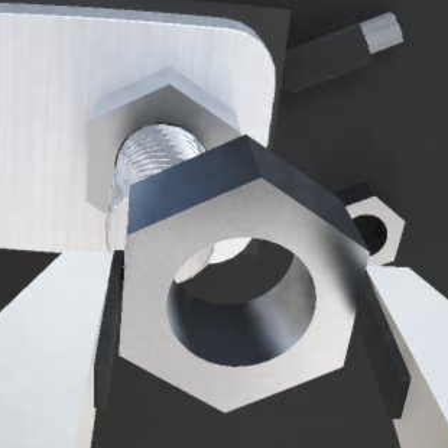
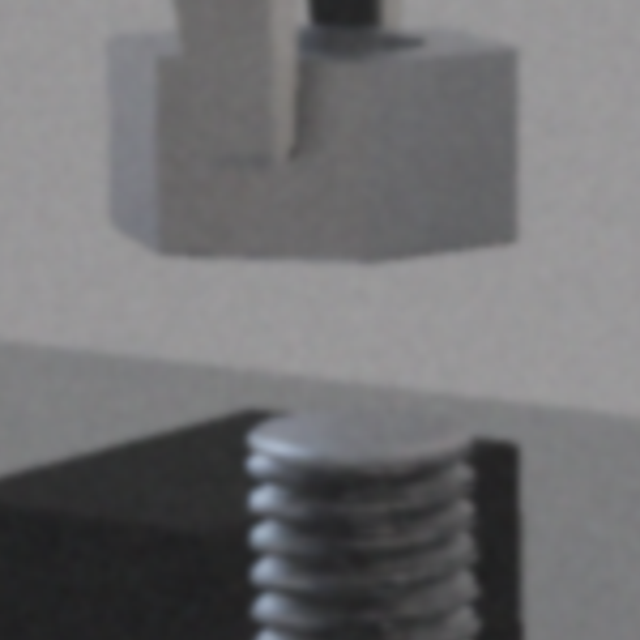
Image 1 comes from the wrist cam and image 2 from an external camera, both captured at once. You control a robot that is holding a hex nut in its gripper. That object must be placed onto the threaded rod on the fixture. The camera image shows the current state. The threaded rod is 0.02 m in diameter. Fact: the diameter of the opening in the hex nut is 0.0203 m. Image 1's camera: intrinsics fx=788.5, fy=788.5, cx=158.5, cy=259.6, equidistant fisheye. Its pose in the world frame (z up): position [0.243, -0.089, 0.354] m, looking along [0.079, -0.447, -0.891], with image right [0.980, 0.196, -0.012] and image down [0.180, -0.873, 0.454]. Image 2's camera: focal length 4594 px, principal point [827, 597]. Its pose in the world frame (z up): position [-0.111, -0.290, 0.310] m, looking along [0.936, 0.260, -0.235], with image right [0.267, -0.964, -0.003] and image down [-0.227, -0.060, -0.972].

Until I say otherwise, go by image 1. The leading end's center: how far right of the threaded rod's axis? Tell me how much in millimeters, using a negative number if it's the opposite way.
11.3

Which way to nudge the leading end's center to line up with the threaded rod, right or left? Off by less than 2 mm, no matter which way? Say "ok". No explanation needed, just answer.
Left

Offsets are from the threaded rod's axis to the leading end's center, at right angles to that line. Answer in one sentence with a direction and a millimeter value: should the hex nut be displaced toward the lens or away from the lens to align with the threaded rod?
It should be displaced 4.9 mm away from the lens.

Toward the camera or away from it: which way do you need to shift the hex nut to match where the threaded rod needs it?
Away

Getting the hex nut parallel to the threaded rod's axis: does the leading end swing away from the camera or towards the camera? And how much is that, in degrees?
Away, 1°

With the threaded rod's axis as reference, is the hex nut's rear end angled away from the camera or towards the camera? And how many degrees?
Away, 1°
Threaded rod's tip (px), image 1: [160, 238]
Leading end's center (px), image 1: [230, 247]
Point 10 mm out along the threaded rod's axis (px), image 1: [159, 265]
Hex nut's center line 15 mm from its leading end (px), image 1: [240, 297]
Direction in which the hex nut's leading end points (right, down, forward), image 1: [-0.01, -0.47, 0.88]
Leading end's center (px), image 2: [313, 235]
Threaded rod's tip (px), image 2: [361, 429]
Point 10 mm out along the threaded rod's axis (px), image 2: [357, 314]
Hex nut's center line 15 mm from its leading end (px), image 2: [311, 64]
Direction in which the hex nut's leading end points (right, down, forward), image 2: [-0.02, 0.98, 0.21]
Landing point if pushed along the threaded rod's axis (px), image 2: [318, 403]
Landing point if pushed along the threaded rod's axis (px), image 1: [224, 208]
